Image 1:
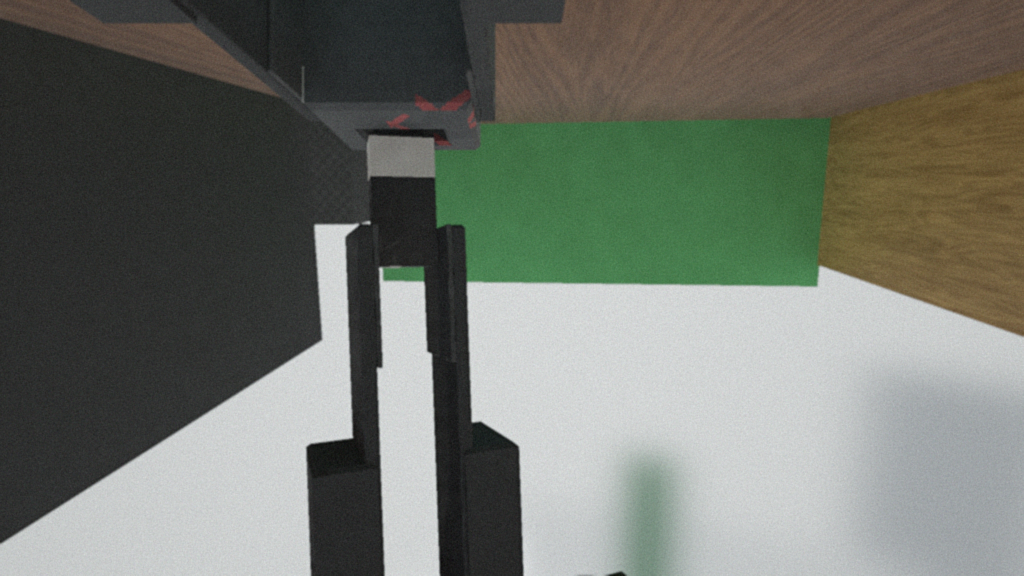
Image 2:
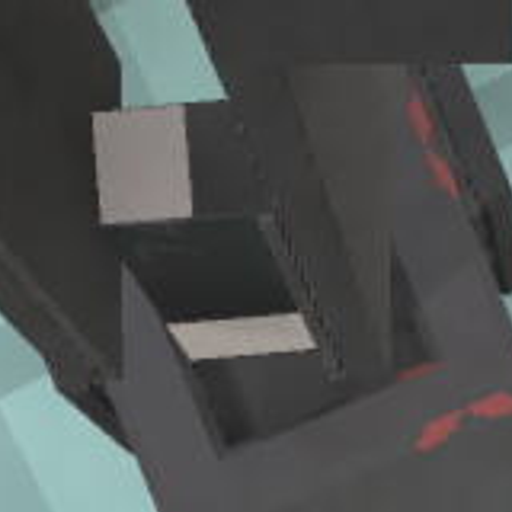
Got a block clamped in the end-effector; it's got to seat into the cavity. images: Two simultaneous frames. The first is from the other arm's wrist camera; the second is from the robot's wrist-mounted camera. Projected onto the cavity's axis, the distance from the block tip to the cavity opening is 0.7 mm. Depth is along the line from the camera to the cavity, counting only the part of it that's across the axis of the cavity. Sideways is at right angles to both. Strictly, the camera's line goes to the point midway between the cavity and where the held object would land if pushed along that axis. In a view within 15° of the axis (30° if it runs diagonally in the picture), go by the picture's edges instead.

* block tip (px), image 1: (399, 137)
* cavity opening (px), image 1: (405, 137)
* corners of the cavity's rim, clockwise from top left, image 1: (359, 130), (442, 130), (448, 144), (372, 144)
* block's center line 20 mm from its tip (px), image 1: (402, 221)
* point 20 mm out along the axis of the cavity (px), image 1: (405, 219)
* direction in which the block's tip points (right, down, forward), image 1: [-0.04, -1.00, -0.01]
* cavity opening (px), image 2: (298, 335)
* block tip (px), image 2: (275, 308)
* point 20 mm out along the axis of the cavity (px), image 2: (247, 248)
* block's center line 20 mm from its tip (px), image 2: (230, 219)
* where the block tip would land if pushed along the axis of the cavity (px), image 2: (276, 310)
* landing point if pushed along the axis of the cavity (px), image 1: (399, 134)
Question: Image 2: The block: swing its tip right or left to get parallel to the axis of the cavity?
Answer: right
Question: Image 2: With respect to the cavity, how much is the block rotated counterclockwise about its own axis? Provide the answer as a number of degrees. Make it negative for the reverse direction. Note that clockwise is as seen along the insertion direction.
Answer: -18
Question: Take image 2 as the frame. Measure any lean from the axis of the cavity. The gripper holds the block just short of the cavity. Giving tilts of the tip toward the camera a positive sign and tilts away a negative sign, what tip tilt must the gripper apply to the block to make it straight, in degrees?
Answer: +2°
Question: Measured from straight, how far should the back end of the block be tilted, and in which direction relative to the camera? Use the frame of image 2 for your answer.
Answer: 2°, away from the camera
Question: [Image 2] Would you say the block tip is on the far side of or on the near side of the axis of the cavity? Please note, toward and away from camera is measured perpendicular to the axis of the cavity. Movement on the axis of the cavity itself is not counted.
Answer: far side
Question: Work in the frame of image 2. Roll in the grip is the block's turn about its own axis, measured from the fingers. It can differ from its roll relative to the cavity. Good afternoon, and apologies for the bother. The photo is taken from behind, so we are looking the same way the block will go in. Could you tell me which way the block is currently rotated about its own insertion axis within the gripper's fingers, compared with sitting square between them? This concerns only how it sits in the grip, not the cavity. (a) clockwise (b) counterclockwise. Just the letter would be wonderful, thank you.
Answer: b
